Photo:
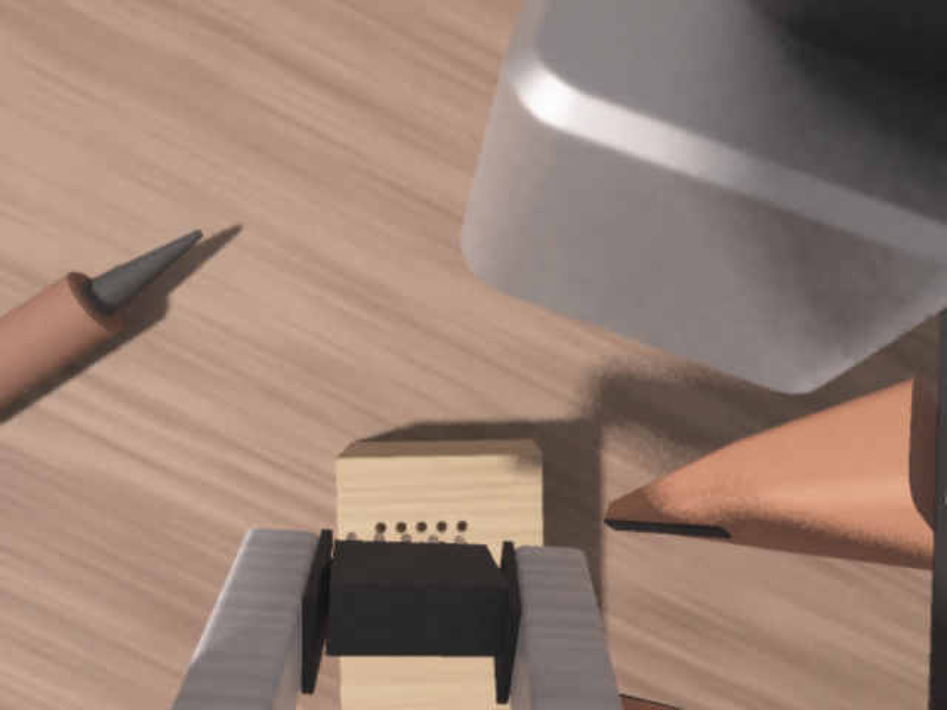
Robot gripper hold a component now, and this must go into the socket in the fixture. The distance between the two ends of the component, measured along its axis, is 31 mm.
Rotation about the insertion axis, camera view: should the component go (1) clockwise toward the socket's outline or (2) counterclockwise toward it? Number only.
2
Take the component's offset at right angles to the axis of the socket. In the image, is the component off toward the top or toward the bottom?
Top
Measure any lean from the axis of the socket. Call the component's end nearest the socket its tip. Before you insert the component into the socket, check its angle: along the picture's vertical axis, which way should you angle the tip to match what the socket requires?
Down
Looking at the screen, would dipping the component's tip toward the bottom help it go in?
Yes
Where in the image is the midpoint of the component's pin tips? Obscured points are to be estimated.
(405, 551)
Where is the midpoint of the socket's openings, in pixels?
(422, 537)
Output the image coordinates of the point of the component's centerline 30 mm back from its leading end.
(417, 618)
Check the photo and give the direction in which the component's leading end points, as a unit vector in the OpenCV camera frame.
[-0.15, -0.07, 0.99]
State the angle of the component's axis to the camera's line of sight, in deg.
19°
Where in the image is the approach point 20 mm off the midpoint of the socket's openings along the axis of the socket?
(417, 562)
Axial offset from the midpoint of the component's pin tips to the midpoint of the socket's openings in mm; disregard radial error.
44.9 mm
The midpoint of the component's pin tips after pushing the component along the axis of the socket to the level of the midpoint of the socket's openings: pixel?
(418, 497)
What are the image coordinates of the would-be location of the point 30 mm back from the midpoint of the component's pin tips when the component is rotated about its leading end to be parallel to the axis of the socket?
(390, 612)
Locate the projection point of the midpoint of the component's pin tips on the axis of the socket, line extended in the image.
(410, 603)
